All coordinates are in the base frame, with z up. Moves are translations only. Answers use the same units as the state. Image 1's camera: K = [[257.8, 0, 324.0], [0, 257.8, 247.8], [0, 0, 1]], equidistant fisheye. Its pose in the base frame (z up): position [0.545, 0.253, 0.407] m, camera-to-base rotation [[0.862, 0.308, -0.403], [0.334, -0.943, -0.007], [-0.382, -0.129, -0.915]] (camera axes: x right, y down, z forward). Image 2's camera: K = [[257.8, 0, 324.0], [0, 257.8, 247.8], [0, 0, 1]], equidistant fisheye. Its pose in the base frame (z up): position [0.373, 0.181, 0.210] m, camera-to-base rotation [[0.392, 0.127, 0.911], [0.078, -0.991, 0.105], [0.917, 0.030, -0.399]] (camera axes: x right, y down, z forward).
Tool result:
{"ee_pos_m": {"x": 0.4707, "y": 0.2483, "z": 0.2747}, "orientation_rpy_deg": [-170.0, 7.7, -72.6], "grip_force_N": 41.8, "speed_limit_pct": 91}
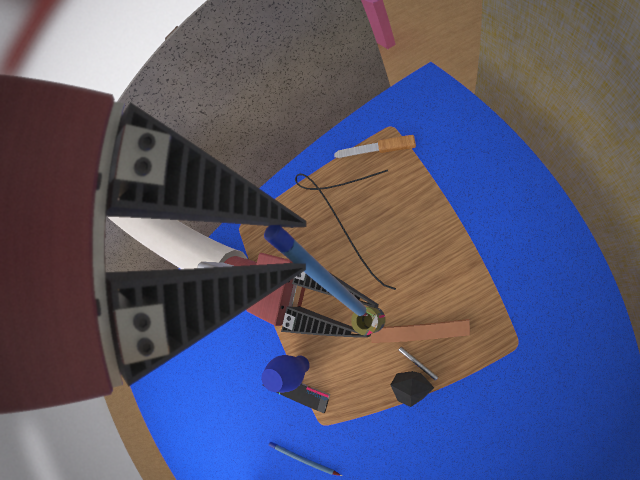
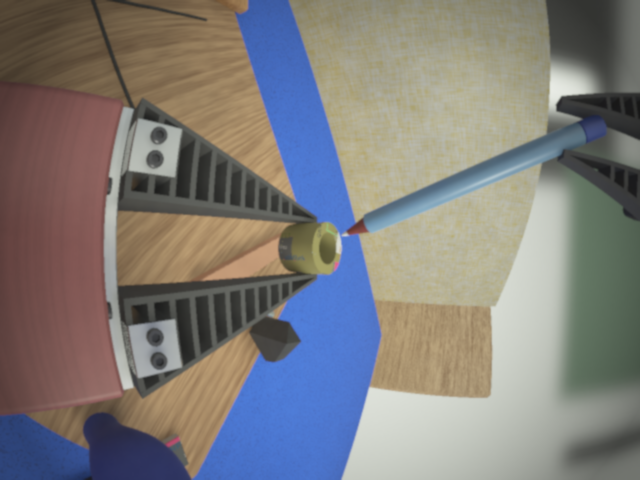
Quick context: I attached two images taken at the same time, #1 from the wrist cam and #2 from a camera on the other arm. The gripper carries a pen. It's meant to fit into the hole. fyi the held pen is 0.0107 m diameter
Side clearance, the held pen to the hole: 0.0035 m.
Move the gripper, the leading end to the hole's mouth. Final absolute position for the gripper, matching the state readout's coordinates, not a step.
{"x": 0.4690, "y": 0.2407, "z": 0.2679}
